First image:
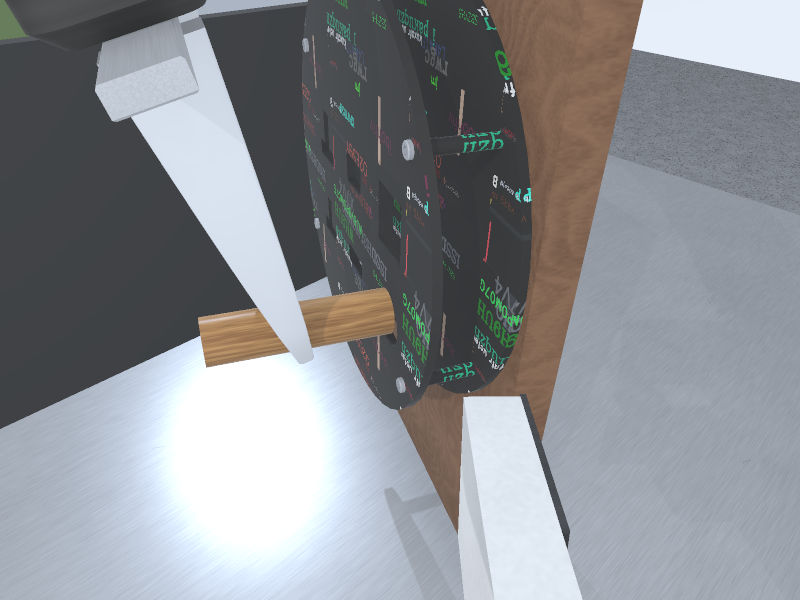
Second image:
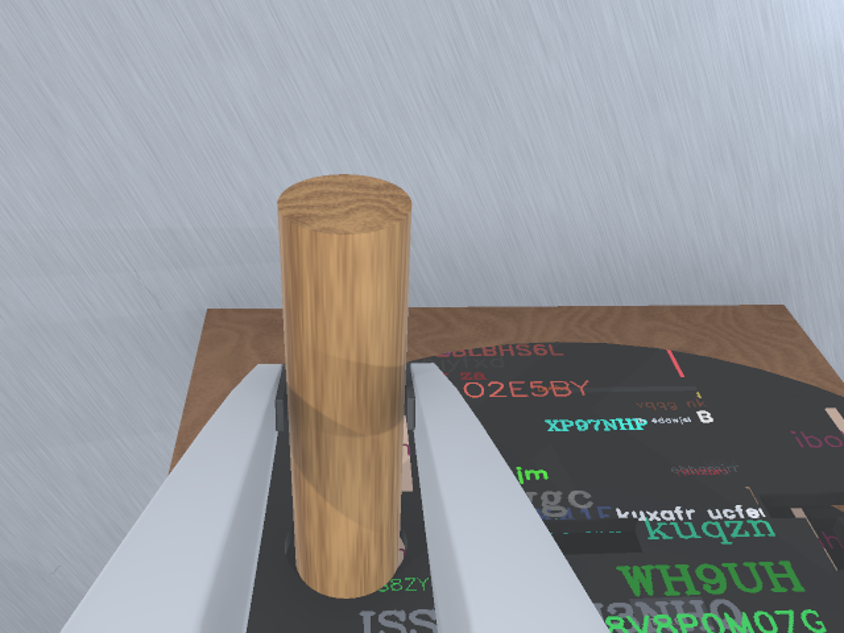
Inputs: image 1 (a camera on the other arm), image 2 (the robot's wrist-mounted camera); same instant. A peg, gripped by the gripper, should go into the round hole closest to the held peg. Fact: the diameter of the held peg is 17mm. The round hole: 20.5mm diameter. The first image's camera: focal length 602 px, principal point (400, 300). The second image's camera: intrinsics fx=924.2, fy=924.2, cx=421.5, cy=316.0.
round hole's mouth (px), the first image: (387, 318)
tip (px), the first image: (386, 310)
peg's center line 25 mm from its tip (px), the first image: (319, 322)
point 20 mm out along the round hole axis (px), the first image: (335, 328)
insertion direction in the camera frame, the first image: [0.94, -0.18, 0.29]
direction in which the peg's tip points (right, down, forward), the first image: [0.94, -0.16, 0.30]
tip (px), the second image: (347, 557)
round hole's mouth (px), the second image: (346, 542)
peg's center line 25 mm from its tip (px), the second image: (346, 441)
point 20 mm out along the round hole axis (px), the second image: (345, 451)
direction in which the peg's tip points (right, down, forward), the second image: [-0.04, 0.83, 0.55]
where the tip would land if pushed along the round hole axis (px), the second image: (347, 558)
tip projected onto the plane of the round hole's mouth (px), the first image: (387, 310)
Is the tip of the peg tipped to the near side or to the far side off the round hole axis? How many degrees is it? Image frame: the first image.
far side, 1°
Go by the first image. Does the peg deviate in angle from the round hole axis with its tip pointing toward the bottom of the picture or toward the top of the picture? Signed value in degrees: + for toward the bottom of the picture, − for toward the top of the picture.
1
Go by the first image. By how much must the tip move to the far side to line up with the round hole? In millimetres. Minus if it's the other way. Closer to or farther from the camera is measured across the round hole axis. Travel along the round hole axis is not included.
2.0
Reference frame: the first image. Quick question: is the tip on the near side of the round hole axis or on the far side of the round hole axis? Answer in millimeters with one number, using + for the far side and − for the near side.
-2.0
